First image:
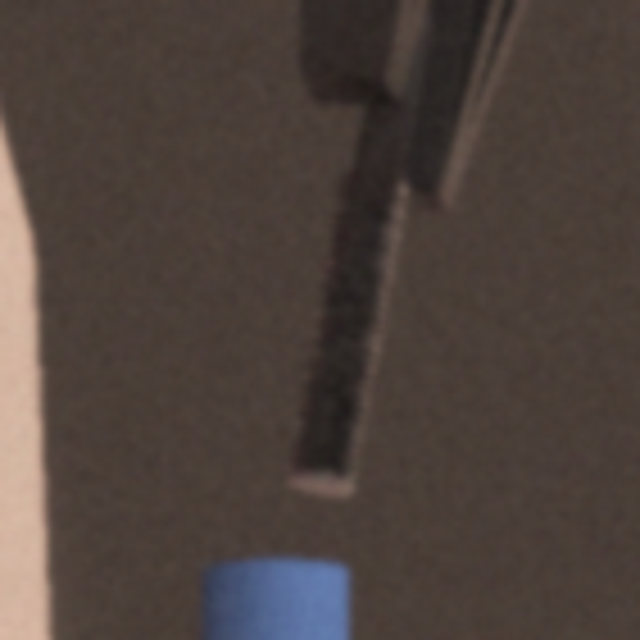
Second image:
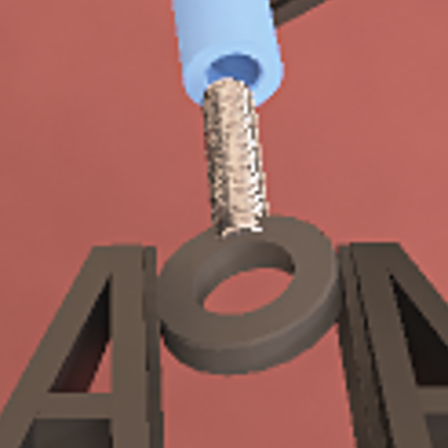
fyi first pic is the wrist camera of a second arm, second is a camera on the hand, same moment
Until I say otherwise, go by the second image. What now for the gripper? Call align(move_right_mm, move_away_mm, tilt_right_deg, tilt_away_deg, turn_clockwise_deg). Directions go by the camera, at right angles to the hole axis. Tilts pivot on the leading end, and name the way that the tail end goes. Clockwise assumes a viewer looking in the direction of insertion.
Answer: align(0.9, 2.9, 2, 11, 0)
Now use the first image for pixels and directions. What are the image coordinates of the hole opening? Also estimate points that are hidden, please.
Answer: (274, 571)
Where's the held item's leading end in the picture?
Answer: (318, 486)
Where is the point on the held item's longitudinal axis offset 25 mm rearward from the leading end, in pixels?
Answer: (383, 138)
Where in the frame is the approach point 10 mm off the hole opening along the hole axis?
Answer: (274, 422)
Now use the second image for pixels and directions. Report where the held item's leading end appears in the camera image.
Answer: (227, 99)
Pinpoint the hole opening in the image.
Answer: (233, 76)
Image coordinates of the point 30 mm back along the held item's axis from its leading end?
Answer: (250, 317)
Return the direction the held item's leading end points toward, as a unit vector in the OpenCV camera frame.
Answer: [-0.05, -0.46, 0.89]
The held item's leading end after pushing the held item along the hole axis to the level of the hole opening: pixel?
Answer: (220, 56)
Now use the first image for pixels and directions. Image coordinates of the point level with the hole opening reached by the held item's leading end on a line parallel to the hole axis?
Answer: (318, 572)
